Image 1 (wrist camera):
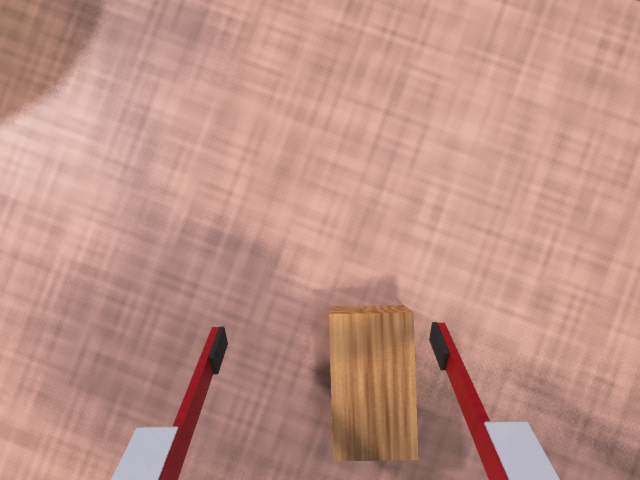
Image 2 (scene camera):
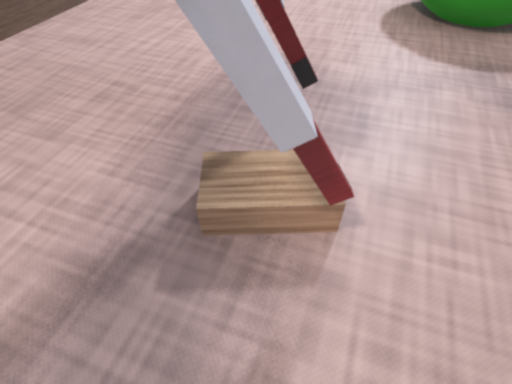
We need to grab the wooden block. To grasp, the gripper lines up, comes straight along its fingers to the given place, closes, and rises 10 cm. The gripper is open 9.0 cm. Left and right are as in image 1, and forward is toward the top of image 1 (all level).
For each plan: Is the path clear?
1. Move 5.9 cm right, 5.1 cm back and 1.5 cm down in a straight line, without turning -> No.
